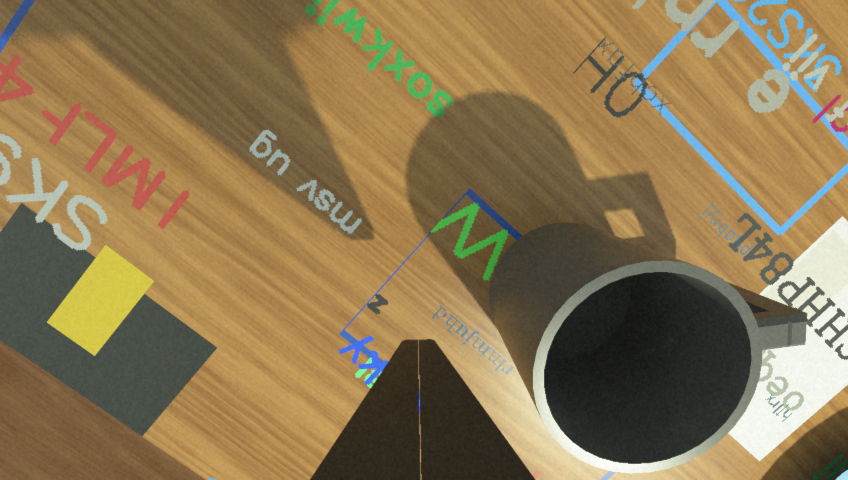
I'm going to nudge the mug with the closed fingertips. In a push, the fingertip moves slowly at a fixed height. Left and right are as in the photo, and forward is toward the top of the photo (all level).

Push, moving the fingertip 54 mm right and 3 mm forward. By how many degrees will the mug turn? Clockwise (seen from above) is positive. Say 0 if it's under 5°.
0

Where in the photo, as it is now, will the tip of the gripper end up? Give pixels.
[556, 335]

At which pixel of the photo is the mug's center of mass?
[602, 317]

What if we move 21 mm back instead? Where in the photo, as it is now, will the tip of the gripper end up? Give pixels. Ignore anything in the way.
[418, 393]

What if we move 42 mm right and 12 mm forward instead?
[526, 313]

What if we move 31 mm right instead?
[498, 342]

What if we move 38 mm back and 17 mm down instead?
[418, 406]

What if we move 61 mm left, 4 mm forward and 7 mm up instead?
[250, 342]

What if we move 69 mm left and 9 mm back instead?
[240, 366]
